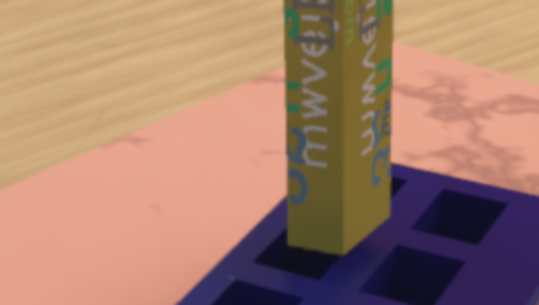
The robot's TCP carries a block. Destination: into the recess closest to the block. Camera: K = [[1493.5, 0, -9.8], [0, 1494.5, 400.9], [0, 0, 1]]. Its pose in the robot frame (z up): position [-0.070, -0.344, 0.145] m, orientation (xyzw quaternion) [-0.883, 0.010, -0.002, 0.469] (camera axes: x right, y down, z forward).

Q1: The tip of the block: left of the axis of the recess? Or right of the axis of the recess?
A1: Right
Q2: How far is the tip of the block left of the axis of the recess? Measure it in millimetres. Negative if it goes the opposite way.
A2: -4.8
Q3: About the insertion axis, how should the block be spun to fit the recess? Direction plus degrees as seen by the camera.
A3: CCW 7°
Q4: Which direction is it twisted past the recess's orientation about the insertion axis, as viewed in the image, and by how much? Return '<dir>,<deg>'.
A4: clockwise,7
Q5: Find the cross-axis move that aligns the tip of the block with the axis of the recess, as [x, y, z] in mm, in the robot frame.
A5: [-5.3, -1.0, 0.0]
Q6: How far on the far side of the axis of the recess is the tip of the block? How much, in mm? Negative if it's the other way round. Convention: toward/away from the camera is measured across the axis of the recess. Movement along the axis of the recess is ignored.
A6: 2.3
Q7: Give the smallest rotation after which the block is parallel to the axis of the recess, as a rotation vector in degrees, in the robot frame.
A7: [4, 6, 0]
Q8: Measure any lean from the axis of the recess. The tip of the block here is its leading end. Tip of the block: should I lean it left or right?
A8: Left.
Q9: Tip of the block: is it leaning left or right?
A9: Right.
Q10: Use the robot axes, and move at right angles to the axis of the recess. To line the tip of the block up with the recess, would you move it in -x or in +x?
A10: -x
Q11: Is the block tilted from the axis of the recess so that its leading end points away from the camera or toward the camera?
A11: Toward
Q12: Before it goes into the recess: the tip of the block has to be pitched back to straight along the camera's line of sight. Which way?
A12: Away from the lens
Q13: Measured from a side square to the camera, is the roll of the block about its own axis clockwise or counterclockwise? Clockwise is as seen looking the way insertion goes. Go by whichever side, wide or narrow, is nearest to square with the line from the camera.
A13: Clockwise
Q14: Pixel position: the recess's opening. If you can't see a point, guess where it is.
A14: [306, 248]
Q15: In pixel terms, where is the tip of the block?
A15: [339, 232]
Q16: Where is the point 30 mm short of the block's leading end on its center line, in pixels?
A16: [339, 52]
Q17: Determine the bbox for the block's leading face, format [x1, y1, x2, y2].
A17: [291, 210, 386, 255]
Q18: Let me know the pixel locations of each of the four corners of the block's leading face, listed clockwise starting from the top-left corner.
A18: [291, 246], [336, 210], [386, 219], [342, 255]
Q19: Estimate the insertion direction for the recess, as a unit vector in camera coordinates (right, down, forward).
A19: [0.01, 0.83, 0.56]
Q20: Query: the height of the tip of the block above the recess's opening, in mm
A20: 2.3 mm
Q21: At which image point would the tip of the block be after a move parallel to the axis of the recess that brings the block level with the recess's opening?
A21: [337, 245]
